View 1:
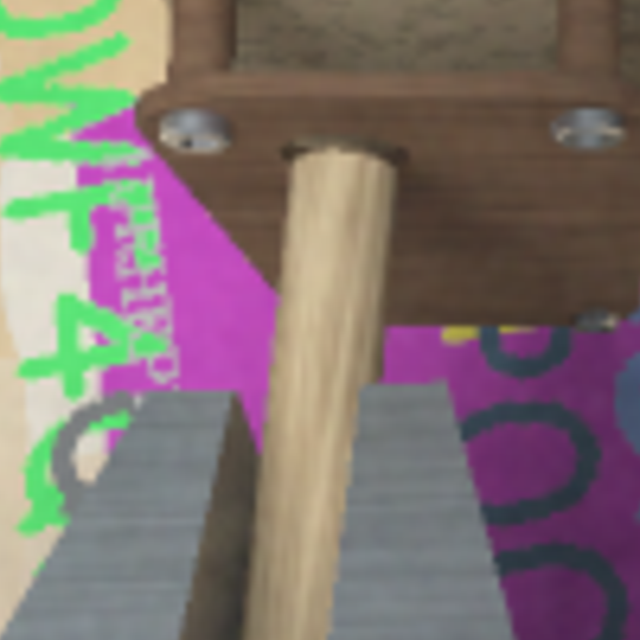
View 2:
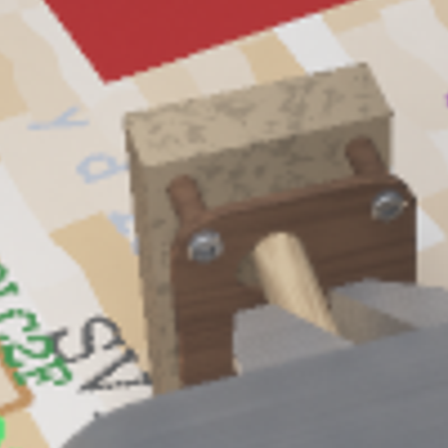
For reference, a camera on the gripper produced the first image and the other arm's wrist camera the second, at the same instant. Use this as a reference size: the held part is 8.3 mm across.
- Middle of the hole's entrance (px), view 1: (345, 155)
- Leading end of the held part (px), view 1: (347, 161)
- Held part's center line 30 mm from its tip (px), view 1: (309, 545)
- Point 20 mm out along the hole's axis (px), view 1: (337, 398)
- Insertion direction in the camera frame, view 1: [-0.01, -0.97, 0.26]
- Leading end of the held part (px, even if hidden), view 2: (276, 251)
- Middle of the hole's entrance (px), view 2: (267, 268)
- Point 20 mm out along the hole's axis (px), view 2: (303, 352)
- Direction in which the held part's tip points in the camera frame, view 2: [-0.24, -0.68, 0.70]
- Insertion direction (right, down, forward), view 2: [-0.28, -0.73, 0.62]
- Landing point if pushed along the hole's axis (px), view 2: (272, 242)
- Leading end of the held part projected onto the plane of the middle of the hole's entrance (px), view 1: (348, 134)
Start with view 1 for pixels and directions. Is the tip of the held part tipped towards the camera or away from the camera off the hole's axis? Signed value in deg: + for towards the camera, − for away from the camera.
-5
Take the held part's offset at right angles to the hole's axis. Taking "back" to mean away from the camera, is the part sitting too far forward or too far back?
too far forward
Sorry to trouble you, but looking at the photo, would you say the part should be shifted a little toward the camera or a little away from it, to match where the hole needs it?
away
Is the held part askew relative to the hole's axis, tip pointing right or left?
Right
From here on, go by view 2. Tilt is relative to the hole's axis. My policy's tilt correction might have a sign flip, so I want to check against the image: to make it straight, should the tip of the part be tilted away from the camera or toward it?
The tip should be tilted toward the camera.
